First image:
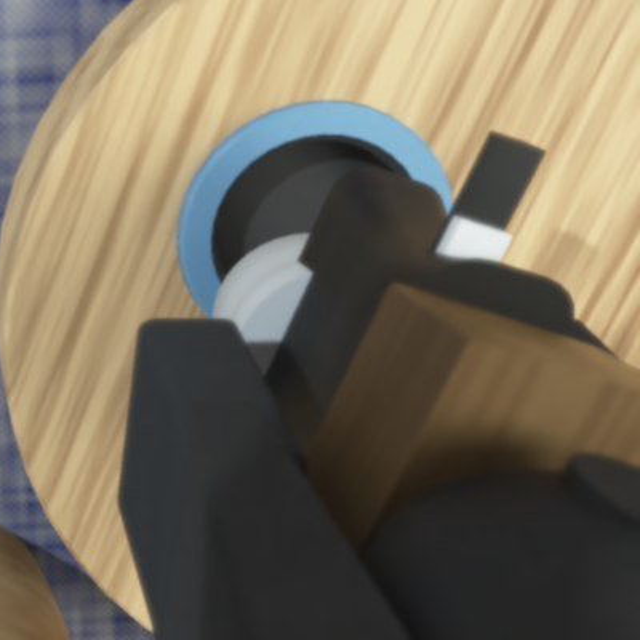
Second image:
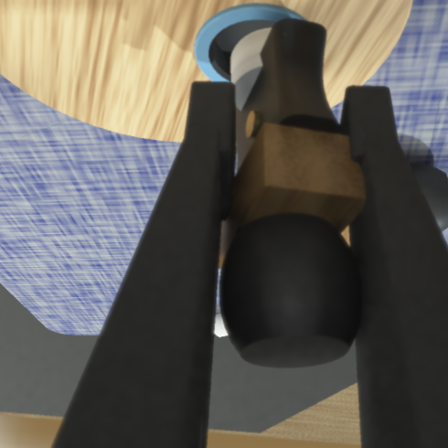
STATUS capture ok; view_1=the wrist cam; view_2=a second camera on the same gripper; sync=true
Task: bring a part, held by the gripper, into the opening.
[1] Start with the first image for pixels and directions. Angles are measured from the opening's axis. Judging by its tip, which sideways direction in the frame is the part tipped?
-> Right
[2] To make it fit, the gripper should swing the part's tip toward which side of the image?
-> Left
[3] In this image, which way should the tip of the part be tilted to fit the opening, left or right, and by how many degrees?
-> Left, 3.0 degrees
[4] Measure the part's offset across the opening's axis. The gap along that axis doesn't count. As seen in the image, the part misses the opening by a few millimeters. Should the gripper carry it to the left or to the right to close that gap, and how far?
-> To the right, 2.9 mm
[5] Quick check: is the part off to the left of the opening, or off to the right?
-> It's off to the left.
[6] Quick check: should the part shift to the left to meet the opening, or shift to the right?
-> It should shift to the right.
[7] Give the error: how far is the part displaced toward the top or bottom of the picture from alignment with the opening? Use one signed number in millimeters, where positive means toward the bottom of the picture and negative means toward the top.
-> +5.7 mm
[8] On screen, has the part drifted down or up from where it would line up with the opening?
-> Down
